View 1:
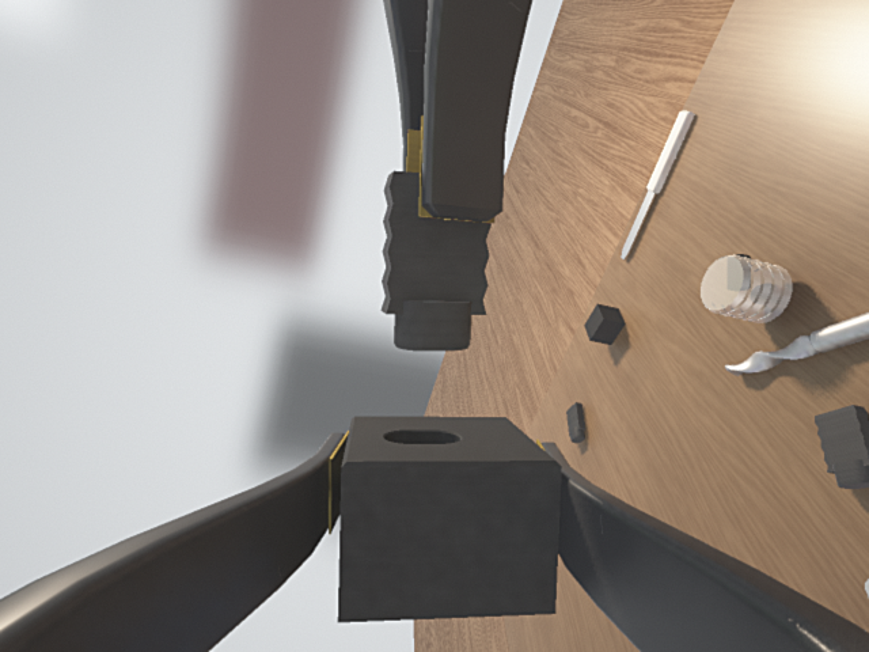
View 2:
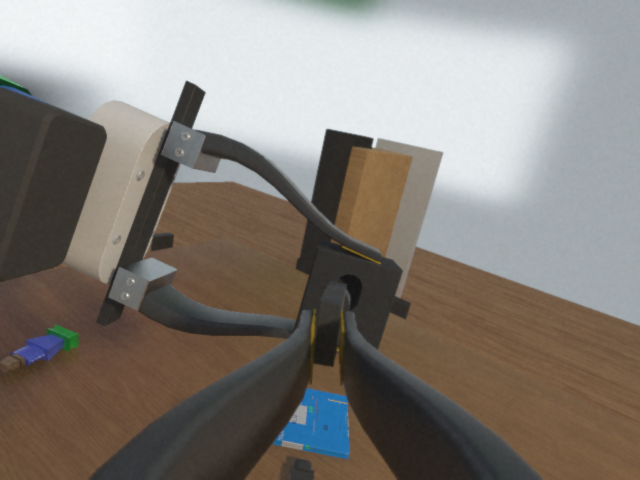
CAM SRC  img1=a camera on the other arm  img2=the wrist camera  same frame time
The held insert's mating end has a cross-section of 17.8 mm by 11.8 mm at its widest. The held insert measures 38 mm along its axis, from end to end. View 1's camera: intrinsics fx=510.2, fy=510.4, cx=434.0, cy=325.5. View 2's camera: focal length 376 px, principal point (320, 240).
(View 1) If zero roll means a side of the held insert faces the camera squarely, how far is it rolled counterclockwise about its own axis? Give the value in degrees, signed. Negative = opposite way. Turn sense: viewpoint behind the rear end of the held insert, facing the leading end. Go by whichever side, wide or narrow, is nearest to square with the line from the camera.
+15

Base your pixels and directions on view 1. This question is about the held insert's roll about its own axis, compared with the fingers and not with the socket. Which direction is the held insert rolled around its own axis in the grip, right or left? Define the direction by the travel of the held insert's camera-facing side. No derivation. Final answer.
left

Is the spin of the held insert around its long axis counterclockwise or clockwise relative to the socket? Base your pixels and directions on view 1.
counterclockwise

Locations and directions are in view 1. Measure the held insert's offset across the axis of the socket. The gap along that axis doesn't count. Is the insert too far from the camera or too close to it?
Too close to the camera, by 5.5 mm.

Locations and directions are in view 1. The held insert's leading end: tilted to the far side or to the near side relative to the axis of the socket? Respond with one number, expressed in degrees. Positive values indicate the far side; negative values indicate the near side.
+6

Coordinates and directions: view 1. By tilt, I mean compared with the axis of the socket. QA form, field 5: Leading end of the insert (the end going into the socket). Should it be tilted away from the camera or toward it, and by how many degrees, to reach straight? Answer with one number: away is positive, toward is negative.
-6°
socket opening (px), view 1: (422, 436)
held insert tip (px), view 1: (432, 346)
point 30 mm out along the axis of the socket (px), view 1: (426, 312)
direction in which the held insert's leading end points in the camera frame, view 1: [-0.04, 0.99, 0.14]
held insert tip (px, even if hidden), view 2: (335, 305)
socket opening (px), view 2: (347, 293)
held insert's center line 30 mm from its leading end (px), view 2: (328, 327)
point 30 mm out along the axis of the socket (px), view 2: (350, 312)
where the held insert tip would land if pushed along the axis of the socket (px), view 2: (335, 291)
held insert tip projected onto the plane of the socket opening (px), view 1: (429, 443)
